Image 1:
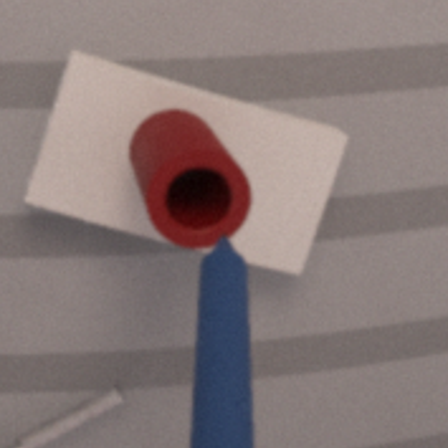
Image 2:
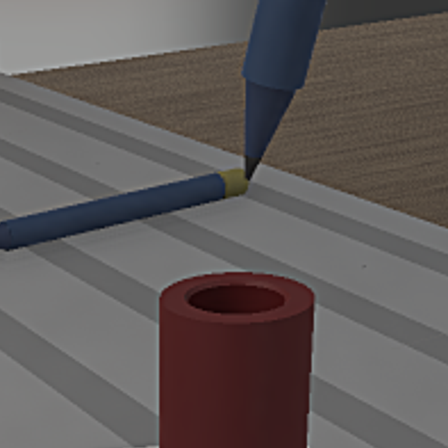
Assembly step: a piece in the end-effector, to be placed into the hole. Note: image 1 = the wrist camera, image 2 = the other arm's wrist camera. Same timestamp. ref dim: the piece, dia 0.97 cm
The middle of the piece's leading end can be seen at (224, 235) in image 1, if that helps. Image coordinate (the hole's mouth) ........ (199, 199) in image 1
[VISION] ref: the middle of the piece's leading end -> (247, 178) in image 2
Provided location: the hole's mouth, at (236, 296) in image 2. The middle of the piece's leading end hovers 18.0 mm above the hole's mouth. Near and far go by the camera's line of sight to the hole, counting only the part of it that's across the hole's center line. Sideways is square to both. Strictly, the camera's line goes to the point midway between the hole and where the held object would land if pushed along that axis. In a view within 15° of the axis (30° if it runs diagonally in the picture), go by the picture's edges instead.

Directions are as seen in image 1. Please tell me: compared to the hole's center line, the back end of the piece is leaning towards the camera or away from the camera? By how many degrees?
Away, 3°
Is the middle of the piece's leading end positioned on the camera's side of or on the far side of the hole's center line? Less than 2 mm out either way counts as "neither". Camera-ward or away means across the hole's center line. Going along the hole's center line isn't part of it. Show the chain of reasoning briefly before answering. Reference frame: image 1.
Image 1: leading end at (224, 235), hole at (199, 199)
Image 2: leading end at (247, 178), hole at (236, 296)
Let g be the gap along the axis, d the offset away from image 1's camera, and s the offset to the right in image 1
s ≈ 1.0 mm
In image 1 it looks 9.6 mm out along the axis: 0.32 g + 0.95 d - 0.01 s = 9.6
In image 2 it looks 18.3 mm out along the axis: 0.95 g + 0.28 d + 0.17 s = 18.3
Solving: g = 17.9 mm, d = 4.1 mm
Answer: Far side
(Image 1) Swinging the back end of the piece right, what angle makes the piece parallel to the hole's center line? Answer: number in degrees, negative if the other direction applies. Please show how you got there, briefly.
Leading end at (224, 235)
50 mm back along its center line: (222, 359)
If it were straight, that would be at (275, 323)
The difference has a component of 63.5 px left
At about 5.78 px/mm, that's 63.5 / 5.78 = 11.0 mm
Its back end leans asin(11.0 / 50) = 13° that way, so its leading end points right
Answer: 13
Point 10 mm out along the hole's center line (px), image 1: (205, 212)
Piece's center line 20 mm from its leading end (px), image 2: (279, 51)
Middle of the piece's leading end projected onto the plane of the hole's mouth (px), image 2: (244, 288)
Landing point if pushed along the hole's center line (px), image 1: (210, 211)
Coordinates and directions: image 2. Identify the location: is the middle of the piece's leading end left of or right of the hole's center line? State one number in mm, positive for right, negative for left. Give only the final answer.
1.1
